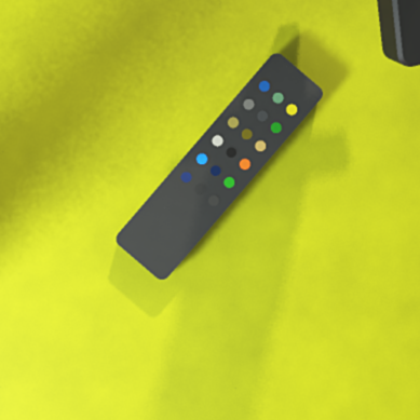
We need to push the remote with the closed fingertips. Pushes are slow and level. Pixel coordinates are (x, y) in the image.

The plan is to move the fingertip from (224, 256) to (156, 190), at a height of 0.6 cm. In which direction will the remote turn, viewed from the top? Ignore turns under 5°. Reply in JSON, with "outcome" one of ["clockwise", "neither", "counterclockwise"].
{"outcome": "clockwise"}
